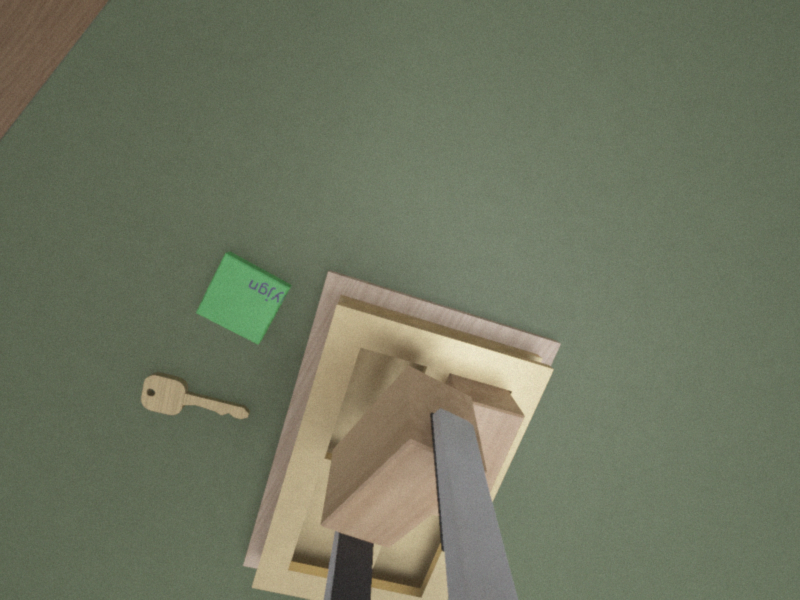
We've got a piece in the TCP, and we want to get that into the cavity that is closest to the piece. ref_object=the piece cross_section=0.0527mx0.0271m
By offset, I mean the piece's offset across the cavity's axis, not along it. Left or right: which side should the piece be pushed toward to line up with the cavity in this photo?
left

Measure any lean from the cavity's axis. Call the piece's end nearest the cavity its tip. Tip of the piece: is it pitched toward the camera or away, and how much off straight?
Toward, 18°

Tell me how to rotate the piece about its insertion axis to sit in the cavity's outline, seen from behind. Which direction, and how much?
Counterclockwise, 15 degrees

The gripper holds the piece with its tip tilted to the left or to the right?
The tip is tilted to the right.

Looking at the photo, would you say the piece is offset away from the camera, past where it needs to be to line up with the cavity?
No
